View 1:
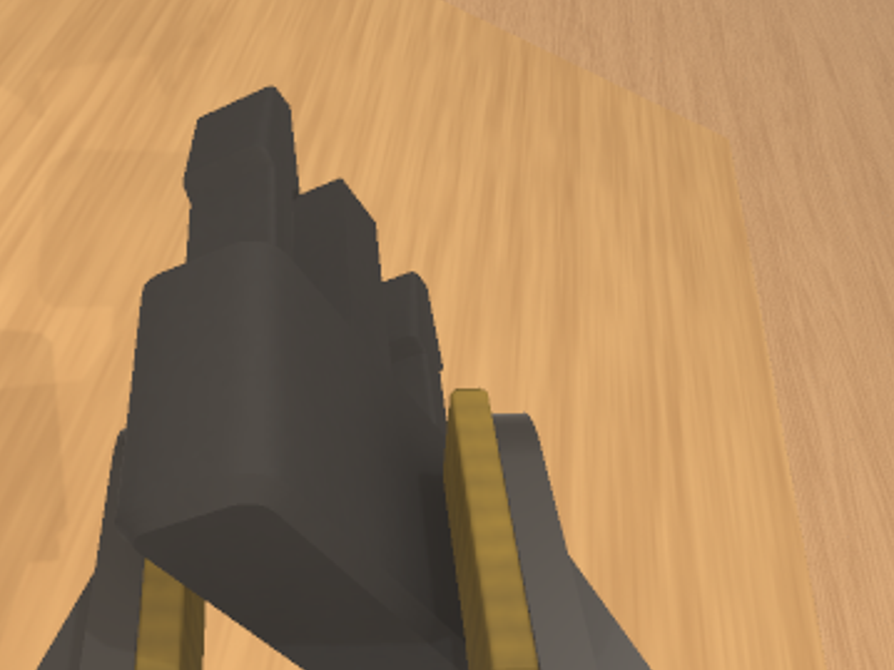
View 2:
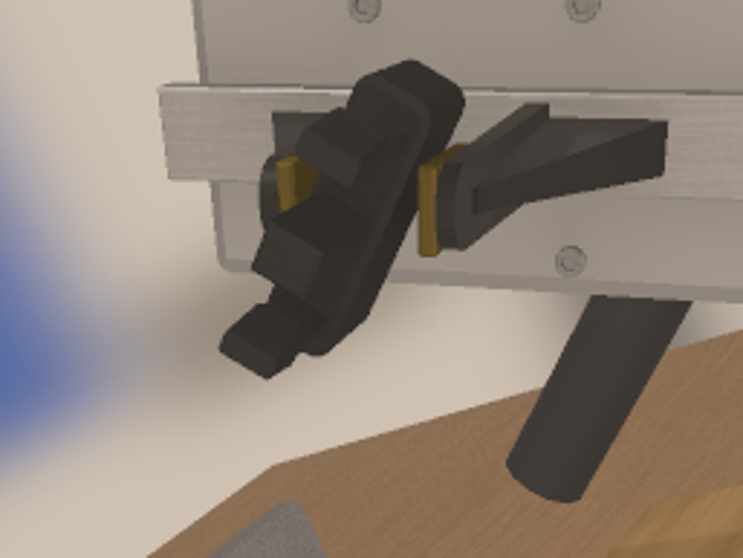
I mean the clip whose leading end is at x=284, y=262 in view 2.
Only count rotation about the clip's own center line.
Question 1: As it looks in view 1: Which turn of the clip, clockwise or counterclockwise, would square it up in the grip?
Clockwise
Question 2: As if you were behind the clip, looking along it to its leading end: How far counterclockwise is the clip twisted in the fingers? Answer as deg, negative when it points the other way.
27
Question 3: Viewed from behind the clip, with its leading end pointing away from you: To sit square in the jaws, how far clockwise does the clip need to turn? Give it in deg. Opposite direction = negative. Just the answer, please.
27
